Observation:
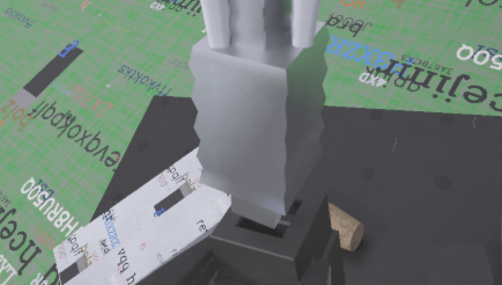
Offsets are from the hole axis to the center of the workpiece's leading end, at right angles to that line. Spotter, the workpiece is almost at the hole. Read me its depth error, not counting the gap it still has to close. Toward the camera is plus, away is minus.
+1.5 mm
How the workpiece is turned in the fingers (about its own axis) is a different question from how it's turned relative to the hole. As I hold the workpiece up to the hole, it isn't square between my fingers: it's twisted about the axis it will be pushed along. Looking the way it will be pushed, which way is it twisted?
Clockwise
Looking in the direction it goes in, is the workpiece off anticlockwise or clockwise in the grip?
clockwise
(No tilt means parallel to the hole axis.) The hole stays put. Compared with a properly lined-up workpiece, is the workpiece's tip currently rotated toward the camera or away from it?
The tip is rotated 5° away from the camera.
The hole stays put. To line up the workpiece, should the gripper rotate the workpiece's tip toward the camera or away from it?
Rotate the tip 5° toward the camera.
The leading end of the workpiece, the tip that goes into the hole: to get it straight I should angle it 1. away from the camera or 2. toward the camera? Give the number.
2
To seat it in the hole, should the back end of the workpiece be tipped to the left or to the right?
left
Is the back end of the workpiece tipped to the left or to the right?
right
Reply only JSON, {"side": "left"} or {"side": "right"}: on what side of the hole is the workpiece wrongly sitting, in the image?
{"side": "left"}
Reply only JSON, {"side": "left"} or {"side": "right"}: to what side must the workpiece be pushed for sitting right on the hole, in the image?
{"side": "right"}
